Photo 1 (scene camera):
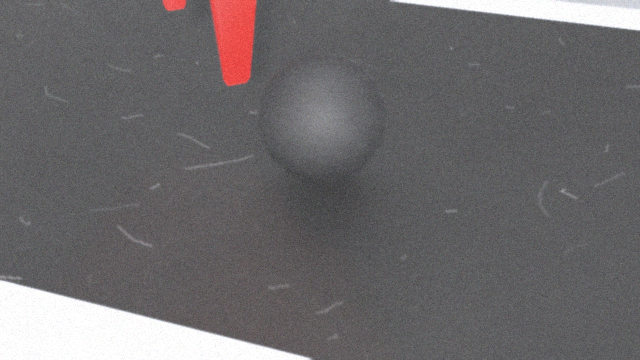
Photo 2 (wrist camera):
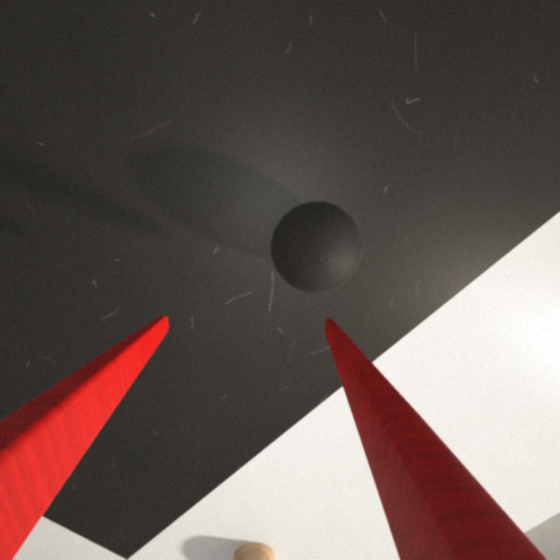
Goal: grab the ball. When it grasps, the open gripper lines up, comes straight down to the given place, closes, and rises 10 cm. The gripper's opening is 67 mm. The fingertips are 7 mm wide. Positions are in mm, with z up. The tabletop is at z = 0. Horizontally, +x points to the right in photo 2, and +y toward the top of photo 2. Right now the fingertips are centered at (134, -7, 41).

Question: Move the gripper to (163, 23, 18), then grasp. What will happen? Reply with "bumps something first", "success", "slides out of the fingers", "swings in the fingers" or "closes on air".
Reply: success

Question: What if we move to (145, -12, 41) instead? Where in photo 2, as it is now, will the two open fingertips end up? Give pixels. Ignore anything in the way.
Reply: (196, 332) and (350, 334)

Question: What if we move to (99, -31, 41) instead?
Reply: (95, 372) and (245, 373)
